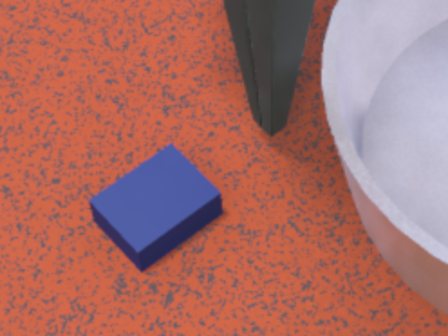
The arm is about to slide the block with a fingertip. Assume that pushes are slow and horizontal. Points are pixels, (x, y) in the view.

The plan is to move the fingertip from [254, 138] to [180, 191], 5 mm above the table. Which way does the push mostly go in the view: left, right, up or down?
left

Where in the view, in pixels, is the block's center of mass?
[156, 207]

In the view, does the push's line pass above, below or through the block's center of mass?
Through it

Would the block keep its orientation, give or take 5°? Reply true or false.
true
